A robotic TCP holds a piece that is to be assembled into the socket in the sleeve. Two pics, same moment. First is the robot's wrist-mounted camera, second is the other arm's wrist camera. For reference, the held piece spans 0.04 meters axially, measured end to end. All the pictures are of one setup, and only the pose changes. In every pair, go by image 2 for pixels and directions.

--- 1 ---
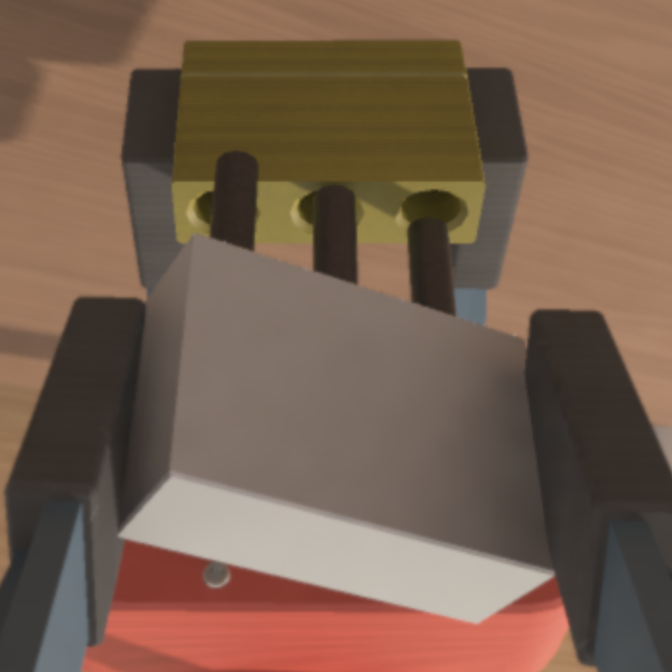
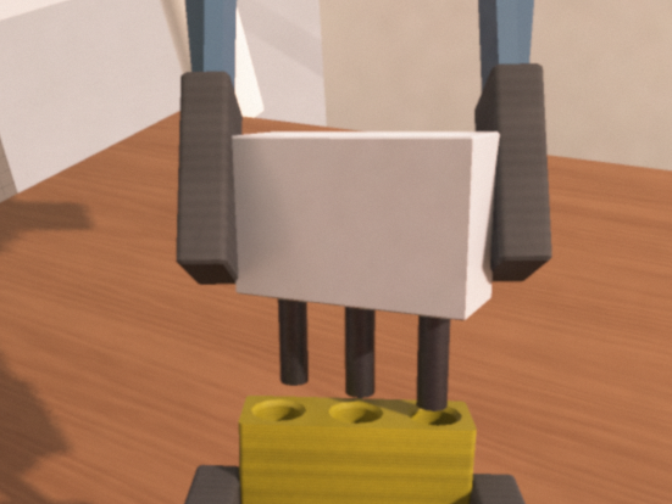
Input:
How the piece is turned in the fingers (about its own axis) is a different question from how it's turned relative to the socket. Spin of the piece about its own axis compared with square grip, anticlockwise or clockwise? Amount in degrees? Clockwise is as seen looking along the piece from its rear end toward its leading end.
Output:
Clockwise, 25.9 degrees
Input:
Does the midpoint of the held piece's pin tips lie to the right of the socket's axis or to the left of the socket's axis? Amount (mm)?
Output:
Right, 0.5 mm
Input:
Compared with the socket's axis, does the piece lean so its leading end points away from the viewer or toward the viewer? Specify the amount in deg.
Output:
Away, 0.2 degrees
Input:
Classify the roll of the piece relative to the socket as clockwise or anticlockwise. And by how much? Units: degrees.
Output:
Clockwise, 25.9 degrees
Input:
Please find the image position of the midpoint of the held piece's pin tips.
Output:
(359, 392)
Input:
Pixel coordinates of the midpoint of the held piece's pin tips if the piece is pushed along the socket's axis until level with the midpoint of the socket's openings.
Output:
(359, 401)
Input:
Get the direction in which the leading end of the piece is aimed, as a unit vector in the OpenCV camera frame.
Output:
[0.02, 0.96, 0.28]

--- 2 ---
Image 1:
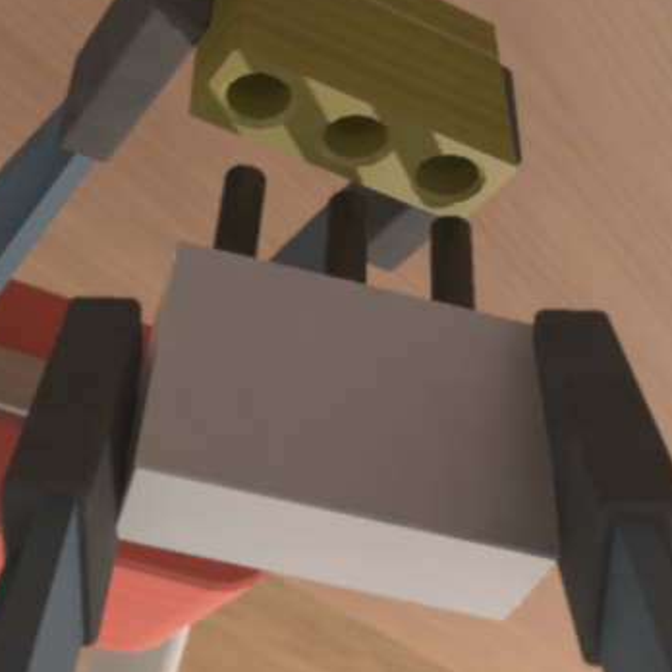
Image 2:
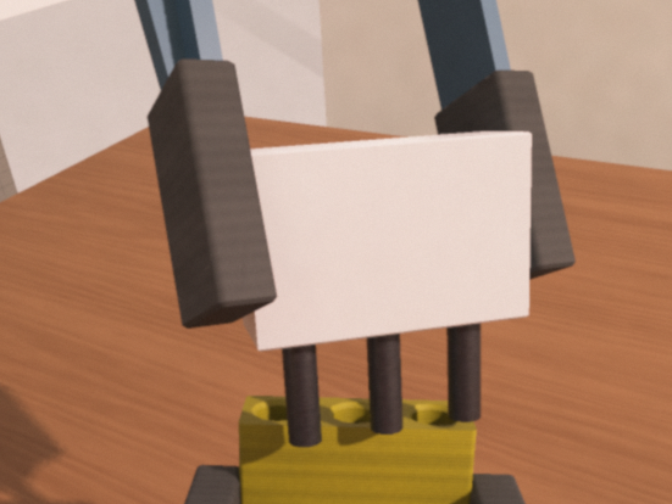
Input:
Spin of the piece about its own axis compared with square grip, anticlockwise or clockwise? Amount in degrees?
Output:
Clockwise, 14.3 degrees
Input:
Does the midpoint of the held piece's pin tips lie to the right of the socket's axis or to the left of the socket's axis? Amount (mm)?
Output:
Right, 4.6 mm
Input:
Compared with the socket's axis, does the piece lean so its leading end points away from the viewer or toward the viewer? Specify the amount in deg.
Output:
Toward, 0.6 degrees
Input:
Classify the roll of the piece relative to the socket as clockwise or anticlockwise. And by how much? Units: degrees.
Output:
Anticlockwise, 15.4 degrees
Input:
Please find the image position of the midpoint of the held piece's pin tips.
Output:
(386, 427)
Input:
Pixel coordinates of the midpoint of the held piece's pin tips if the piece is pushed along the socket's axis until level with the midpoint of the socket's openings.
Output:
(386, 435)
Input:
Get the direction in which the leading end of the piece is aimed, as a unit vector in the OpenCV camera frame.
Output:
[0.07, 0.96, 0.26]
